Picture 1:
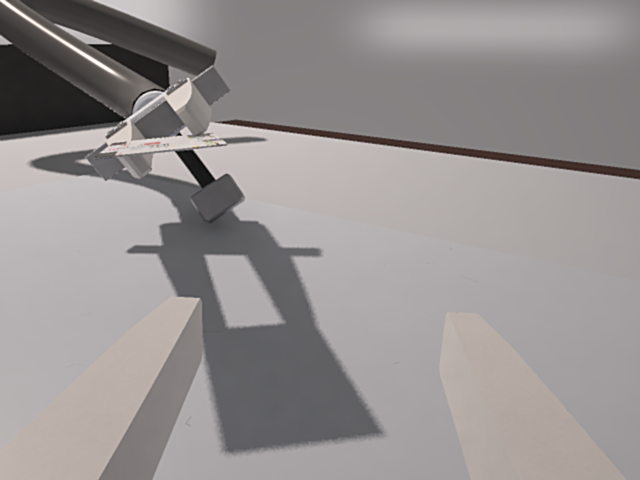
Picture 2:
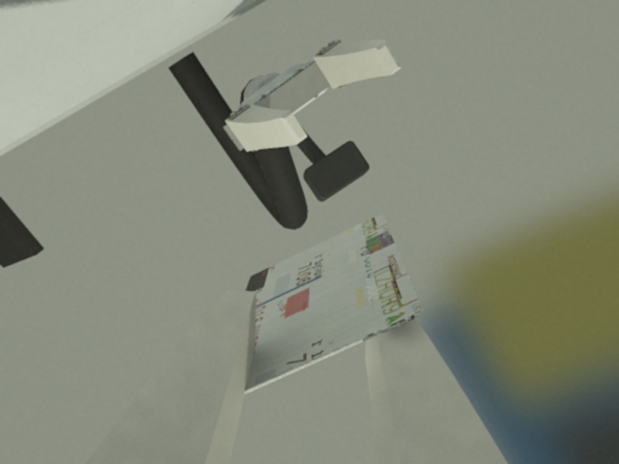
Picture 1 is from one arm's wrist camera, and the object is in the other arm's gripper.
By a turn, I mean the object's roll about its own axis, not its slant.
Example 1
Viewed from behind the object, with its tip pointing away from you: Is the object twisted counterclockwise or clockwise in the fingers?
Counterclockwise
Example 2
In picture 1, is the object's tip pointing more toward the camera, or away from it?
Toward
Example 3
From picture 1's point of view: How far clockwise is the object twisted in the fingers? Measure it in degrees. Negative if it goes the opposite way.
30
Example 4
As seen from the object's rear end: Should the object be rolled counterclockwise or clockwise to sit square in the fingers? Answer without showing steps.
Clockwise
